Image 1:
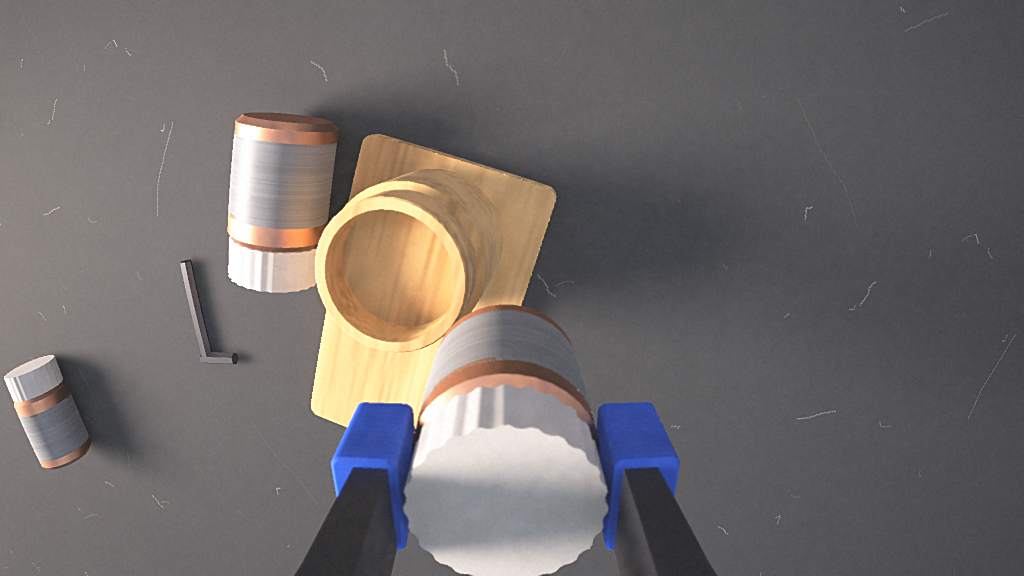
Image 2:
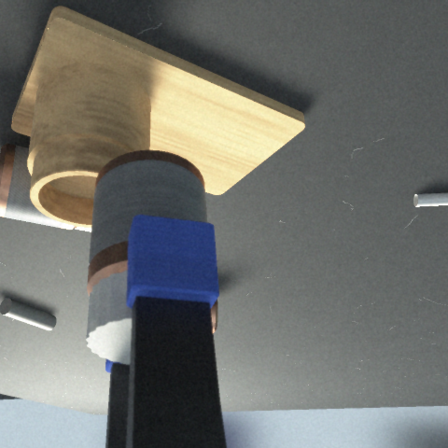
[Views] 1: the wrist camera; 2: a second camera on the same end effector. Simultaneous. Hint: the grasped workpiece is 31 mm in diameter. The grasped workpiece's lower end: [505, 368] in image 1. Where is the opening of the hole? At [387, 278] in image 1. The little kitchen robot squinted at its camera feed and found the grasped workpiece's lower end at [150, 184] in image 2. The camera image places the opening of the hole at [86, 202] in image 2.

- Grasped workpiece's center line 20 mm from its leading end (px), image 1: [505, 413]
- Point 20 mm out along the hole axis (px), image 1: [353, 306]
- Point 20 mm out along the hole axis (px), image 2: [82, 256]
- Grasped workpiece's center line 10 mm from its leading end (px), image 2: [149, 212]
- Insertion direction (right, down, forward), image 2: [0.02, -0.93, 0.36]
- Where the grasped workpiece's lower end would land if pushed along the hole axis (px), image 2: [150, 158]
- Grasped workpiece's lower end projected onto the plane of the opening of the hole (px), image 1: [511, 352]
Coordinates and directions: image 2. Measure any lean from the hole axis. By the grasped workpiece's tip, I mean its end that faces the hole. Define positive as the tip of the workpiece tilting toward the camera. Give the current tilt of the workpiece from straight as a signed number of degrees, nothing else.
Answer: -9
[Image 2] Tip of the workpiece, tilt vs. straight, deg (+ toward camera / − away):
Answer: -9°
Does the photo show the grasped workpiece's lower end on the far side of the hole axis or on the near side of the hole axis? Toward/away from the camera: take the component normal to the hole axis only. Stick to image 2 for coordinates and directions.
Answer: Near side
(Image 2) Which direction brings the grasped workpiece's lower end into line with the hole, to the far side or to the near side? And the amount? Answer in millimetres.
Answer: 27.5 mm to the far side
